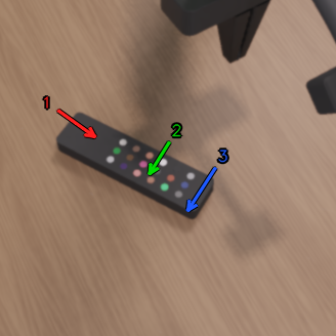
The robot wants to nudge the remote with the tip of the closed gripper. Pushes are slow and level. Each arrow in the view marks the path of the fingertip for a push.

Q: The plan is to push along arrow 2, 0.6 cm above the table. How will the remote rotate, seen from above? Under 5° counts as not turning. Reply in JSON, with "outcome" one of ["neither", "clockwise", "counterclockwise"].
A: {"outcome": "clockwise"}
